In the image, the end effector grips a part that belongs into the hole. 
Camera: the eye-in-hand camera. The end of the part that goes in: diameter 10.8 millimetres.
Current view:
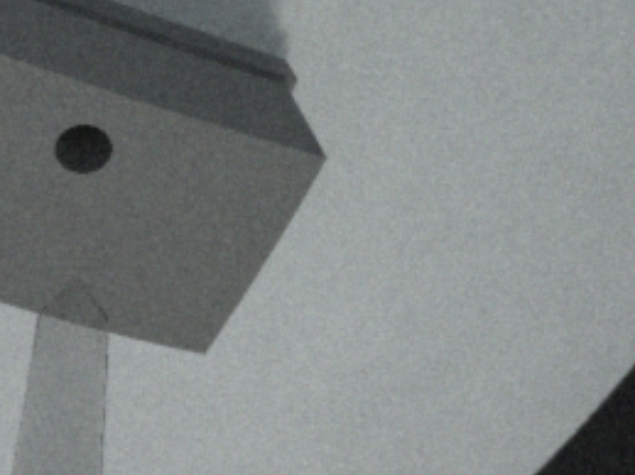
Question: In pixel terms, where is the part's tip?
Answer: (76, 285)
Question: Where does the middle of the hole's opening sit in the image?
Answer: (83, 149)
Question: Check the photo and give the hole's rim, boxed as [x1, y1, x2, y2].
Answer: [54, 124, 112, 173]
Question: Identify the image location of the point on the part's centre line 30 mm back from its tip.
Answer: (62, 426)
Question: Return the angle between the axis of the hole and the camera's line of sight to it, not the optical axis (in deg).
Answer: 30°
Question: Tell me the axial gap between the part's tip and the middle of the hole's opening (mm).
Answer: 42.2 mm
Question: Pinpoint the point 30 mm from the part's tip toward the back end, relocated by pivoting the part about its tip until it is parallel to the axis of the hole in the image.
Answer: (74, 428)
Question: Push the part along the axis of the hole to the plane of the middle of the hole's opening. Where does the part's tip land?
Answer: (77, 152)
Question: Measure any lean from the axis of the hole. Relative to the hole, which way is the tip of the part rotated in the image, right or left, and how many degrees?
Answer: Right, 3 degrees
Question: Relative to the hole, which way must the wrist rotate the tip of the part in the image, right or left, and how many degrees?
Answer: Left, 3 degrees
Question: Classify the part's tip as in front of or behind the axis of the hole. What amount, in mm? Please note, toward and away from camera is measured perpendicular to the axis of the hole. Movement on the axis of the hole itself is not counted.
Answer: behind, 0.7 mm
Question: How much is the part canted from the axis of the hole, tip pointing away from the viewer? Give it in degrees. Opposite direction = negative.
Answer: 1
